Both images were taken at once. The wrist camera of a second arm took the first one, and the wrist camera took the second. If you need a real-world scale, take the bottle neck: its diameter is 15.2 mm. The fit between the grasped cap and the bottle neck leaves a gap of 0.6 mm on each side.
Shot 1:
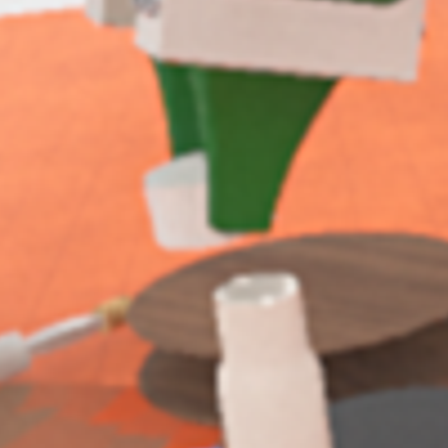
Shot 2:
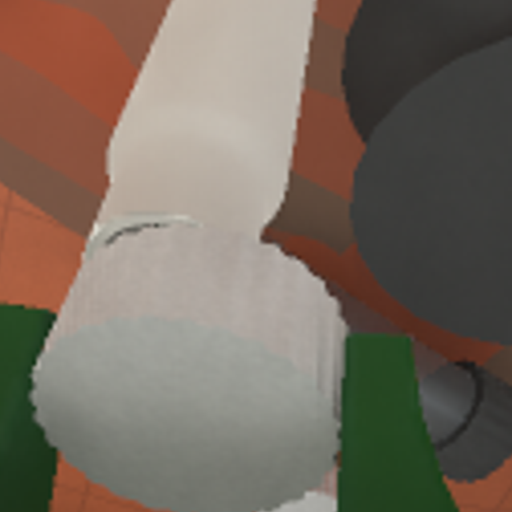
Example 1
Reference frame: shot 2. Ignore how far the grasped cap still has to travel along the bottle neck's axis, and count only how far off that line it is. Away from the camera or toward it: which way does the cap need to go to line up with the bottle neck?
away
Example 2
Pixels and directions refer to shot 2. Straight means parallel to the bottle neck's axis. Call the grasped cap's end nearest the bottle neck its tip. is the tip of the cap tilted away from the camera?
yes
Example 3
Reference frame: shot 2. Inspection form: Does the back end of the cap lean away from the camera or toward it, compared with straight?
The back end leans 4° toward the camera.
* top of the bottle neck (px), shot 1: [257, 288]
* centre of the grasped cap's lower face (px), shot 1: [217, 227]
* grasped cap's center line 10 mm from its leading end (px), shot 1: [205, 175]
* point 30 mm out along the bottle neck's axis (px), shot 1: [234, 127]
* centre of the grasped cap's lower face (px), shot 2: [206, 330]
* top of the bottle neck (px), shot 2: [166, 275]
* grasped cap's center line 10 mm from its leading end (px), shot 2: [186, 412]
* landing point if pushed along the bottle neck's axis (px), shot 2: [225, 245]
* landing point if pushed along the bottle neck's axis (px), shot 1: [225, 285]
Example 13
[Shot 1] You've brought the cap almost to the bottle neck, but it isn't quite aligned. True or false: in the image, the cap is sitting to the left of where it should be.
True
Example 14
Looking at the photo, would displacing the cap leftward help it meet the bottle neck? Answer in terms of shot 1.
No
